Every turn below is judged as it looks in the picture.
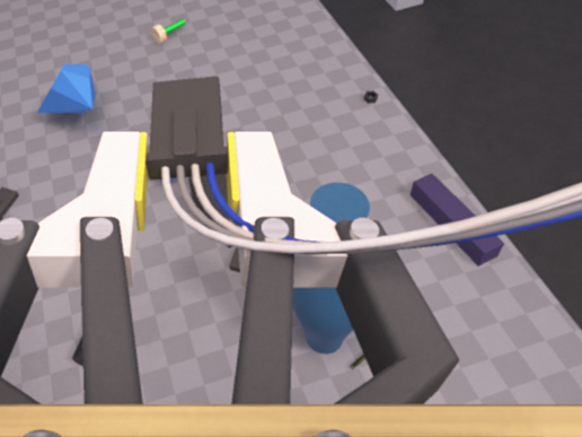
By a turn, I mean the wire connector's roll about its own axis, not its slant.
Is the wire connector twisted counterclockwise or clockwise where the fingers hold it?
counterclockwise
